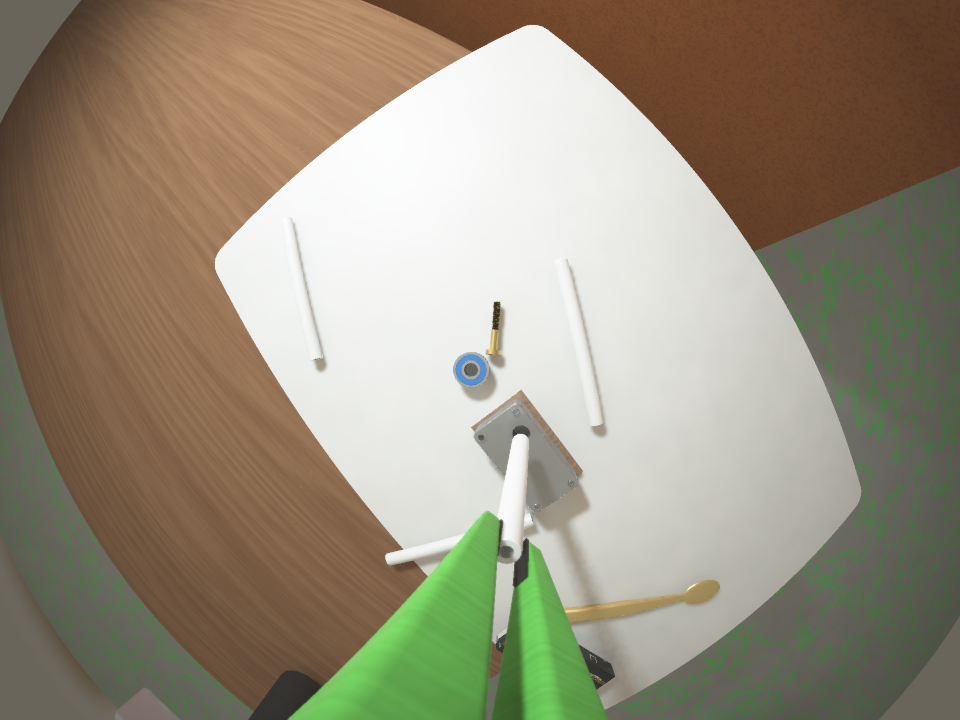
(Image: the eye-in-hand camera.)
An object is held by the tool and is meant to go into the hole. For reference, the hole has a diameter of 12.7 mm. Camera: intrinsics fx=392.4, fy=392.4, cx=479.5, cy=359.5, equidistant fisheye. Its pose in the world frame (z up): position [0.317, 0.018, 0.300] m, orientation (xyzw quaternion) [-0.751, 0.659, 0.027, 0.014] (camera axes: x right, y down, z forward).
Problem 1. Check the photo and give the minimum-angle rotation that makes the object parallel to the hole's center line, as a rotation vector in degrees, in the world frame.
[1, 3, 0]
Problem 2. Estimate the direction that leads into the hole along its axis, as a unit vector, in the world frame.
[0.05, -0.05, -1.00]
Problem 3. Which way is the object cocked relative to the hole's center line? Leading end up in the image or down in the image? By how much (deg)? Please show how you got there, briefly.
Leading end at [520, 442]
50 mm back along its center line: [517, 470]
If it were straight, that would be at [518, 466]
The difference has a component of 4.0 px down in the image
At about 1.73 px/mm, that's 4.0 / 1.73 = 2.3 mm
Its rear end leans asin(2.3 / 50) = 3° that way, so its leading end points up in the image
So: up, 3 degrees
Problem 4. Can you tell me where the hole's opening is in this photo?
[521, 434]
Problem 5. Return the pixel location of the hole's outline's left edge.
[512, 433]
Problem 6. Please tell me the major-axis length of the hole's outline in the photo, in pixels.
18 px
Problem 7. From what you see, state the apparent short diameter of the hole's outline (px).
17 px
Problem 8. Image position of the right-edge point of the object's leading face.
[529, 442]
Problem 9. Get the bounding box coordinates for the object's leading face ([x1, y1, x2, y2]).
[512, 433, 529, 449]
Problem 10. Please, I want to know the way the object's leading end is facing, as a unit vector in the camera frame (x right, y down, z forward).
[0.14, -0.11, 0.98]
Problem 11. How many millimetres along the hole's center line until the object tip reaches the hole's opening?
Hard to tell from nearly end-on: about 15 to 45 mm. A look from the side would settle it.
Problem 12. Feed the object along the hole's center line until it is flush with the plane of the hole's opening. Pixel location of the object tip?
[521, 434]
